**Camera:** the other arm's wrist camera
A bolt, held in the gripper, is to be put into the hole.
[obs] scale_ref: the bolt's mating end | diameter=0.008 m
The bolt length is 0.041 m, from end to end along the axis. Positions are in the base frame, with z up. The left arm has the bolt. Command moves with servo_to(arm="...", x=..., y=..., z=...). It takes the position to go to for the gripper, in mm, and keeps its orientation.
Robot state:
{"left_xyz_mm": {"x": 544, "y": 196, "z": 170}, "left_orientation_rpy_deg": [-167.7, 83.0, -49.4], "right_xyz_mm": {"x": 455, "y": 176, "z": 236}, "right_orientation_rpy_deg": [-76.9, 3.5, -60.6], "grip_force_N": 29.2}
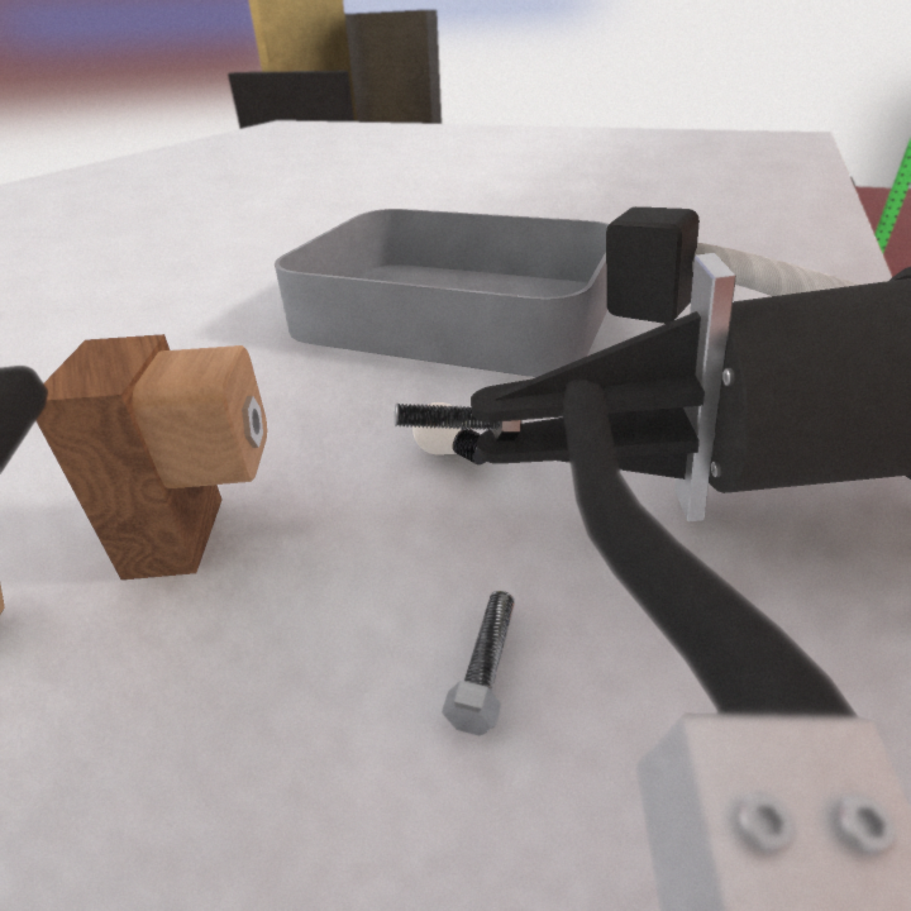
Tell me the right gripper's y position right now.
176
